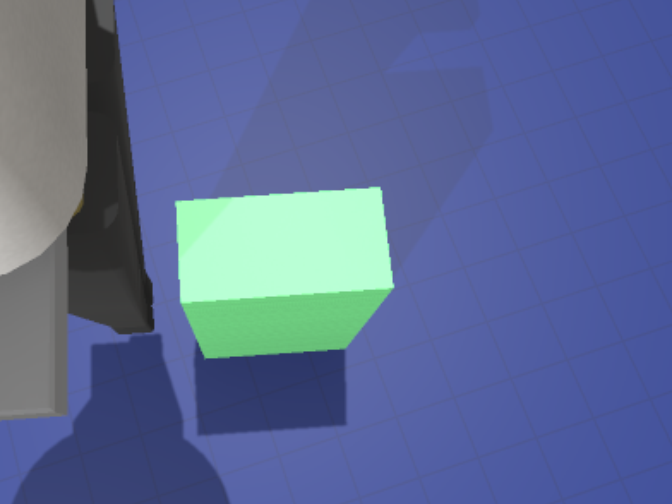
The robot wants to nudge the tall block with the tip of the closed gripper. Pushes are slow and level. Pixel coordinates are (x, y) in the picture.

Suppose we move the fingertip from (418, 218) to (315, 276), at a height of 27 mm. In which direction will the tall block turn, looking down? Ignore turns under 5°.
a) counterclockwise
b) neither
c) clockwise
b

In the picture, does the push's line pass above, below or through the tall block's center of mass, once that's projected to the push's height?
Through it
